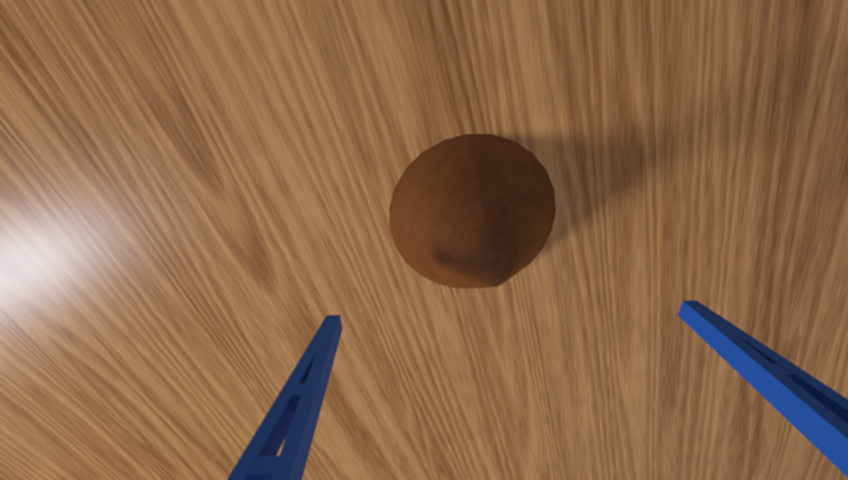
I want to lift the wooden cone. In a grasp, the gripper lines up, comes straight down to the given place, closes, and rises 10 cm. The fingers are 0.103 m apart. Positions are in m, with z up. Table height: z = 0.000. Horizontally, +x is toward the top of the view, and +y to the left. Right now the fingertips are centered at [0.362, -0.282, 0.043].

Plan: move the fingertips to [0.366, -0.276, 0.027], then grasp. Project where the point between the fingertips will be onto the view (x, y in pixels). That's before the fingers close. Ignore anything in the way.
[483, 274]

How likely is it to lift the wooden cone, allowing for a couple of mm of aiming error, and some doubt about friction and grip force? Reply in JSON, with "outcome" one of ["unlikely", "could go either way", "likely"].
{"outcome": "unlikely"}

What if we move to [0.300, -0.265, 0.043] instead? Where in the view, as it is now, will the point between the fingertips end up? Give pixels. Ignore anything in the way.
[448, 446]

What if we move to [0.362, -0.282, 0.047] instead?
[514, 322]

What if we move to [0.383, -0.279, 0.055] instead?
[521, 275]

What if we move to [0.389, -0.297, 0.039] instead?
[571, 228]
